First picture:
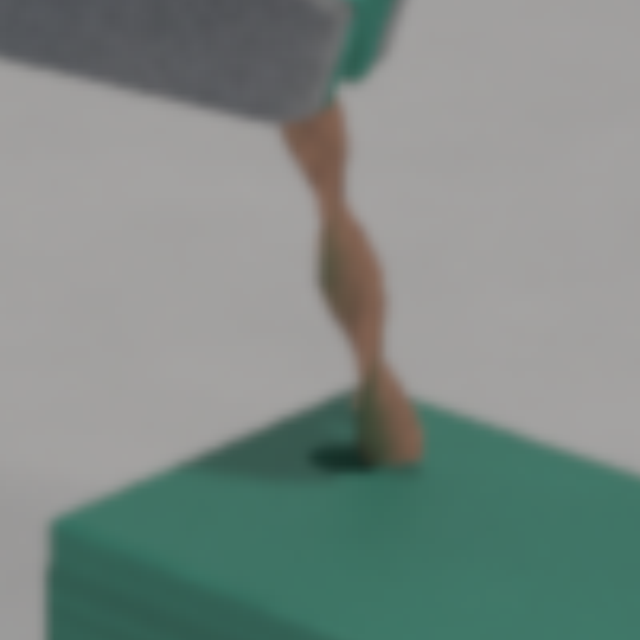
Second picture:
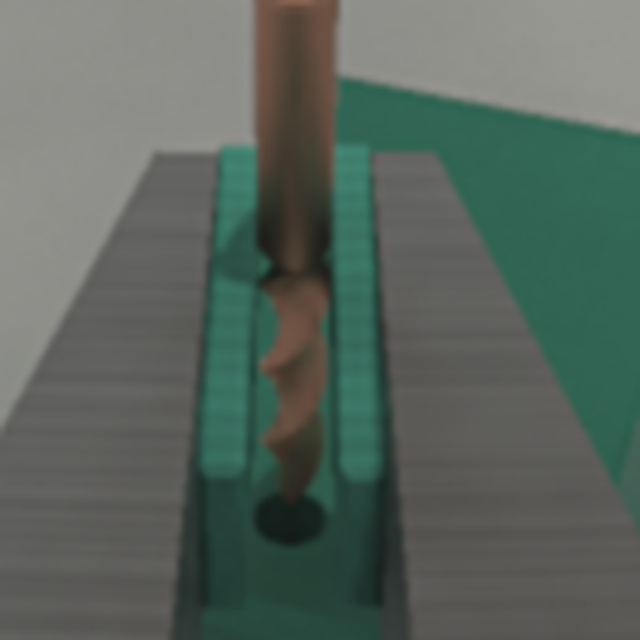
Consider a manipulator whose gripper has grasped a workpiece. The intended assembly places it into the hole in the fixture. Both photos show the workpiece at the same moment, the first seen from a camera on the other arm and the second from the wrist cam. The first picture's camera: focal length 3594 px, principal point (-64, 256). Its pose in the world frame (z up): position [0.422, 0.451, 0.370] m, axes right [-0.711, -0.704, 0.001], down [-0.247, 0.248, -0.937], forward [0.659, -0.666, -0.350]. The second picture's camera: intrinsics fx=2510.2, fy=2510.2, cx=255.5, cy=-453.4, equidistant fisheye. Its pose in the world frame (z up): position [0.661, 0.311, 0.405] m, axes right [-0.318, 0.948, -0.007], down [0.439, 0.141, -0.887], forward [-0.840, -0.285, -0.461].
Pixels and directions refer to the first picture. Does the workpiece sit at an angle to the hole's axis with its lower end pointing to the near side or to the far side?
Near side
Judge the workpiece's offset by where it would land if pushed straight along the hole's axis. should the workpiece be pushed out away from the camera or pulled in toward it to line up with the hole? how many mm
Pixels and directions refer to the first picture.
pushed out away from the camera, 1.3 mm
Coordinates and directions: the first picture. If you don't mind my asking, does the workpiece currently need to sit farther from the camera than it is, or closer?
farther
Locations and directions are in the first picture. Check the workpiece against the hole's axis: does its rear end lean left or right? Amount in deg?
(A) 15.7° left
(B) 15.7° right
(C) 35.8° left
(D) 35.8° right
A
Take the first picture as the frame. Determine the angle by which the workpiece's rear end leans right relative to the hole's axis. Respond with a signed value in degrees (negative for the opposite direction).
-15.7
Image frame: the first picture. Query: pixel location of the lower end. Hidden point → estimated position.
(394, 458)
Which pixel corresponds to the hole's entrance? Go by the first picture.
(346, 459)
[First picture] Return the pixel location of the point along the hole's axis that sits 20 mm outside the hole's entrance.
(358, 172)
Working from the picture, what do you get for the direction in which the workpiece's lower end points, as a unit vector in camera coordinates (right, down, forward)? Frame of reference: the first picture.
[0.25, 0.94, 0.22]
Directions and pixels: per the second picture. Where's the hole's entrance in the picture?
(290, 518)
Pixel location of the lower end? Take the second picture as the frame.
(292, 474)
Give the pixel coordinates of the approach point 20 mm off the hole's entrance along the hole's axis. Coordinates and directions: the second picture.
(290, 311)
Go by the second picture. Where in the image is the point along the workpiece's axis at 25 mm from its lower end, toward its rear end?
(293, 300)
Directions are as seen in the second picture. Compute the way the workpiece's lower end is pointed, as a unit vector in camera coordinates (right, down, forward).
[0.01, 0.72, 0.70]
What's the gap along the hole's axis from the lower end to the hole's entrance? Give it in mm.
0.8 mm
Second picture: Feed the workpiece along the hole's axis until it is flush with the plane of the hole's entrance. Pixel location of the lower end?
(292, 481)
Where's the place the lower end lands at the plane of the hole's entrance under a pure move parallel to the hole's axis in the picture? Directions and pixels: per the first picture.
(393, 469)
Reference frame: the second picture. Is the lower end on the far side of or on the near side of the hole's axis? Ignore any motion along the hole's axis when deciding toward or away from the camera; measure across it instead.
Far side
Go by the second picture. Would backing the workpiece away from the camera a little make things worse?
Yes
